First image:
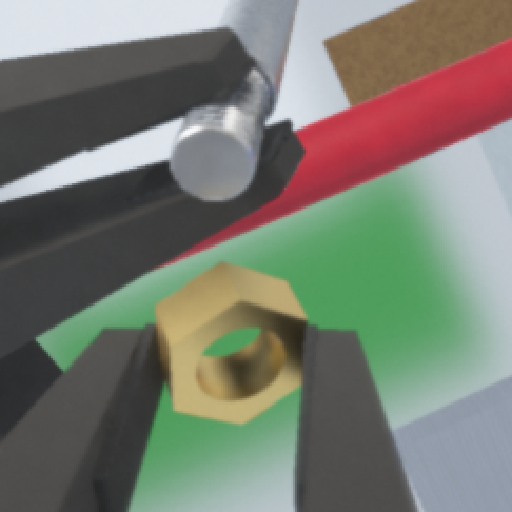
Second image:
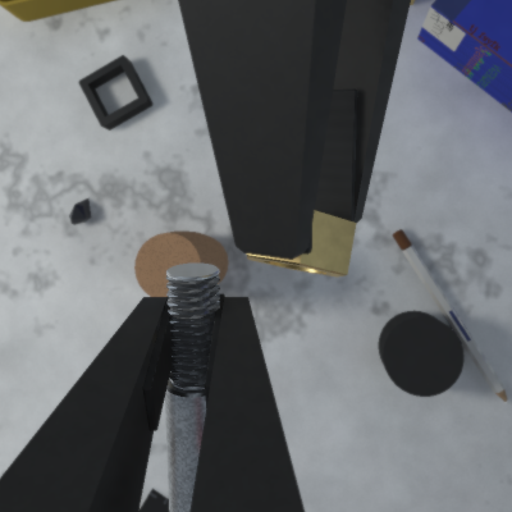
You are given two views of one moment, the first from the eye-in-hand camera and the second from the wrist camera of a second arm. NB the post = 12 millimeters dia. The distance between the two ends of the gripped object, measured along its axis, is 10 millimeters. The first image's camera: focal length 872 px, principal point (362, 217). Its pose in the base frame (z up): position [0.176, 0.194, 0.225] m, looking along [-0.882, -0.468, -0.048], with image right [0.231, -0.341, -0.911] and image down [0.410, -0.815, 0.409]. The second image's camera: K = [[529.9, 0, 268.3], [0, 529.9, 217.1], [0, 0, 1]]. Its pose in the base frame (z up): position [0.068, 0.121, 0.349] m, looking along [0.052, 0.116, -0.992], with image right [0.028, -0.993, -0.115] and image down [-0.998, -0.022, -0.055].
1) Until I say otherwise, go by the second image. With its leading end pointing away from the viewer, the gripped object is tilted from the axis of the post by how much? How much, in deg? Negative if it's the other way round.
-18
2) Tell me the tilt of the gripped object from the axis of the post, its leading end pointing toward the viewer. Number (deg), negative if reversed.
18
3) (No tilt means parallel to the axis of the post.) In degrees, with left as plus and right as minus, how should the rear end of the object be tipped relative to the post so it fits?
+12°
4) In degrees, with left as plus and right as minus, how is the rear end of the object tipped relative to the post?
-12°
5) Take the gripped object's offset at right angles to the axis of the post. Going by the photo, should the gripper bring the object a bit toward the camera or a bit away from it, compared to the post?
A bit away from the camera, 11.9 mm.
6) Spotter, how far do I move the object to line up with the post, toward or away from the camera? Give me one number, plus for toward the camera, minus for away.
-11.9 mm
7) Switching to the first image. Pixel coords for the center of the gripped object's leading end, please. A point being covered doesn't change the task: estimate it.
(223, 322)
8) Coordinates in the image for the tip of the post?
(211, 164)
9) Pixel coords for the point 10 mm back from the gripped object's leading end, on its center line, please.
(240, 364)
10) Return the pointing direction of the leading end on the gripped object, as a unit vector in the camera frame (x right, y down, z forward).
[-0.37, -0.49, 0.79]
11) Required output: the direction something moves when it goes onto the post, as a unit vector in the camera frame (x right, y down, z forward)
[-0.01, -0.50, 0.87]
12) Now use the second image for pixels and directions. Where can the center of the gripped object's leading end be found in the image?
(294, 267)
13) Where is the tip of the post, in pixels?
(192, 269)
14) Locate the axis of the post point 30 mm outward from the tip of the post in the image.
(189, 130)
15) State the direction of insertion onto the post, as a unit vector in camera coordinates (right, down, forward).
[0.00, 0.98, 0.19]
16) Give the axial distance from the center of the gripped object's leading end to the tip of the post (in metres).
0.0036
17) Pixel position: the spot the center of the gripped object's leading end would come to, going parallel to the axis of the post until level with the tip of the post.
(294, 285)
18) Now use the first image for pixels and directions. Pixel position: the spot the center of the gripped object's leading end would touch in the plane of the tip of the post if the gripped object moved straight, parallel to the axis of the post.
(226, 307)
